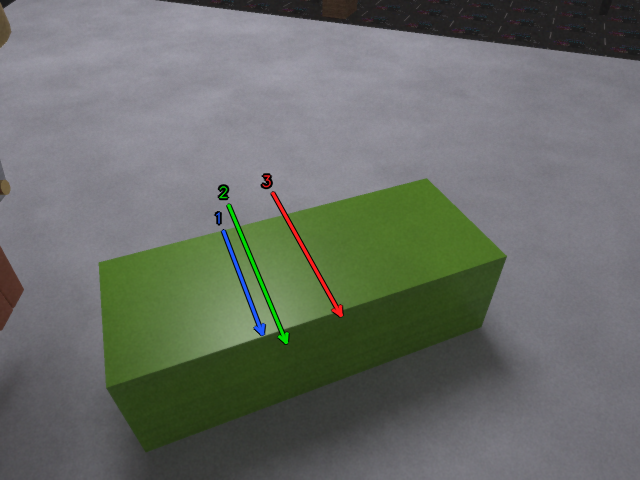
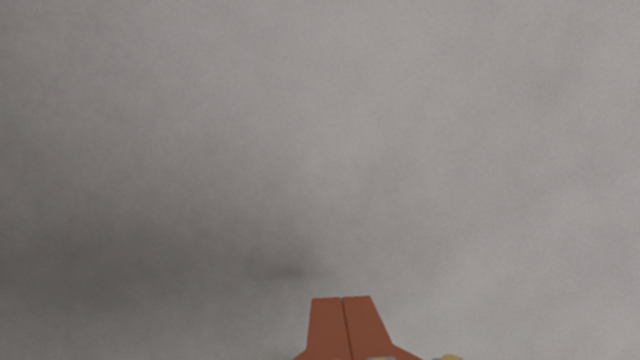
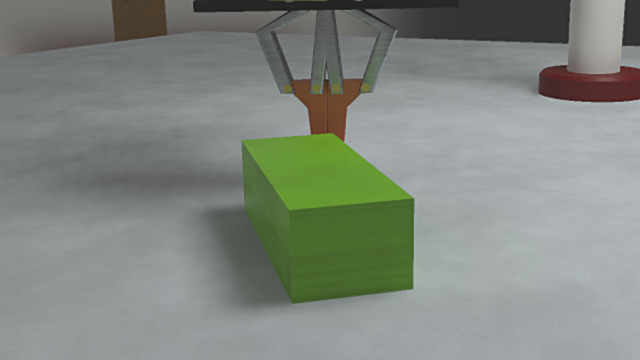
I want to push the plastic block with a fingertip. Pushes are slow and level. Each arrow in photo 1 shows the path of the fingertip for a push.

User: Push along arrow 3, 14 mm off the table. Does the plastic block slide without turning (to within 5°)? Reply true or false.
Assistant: false
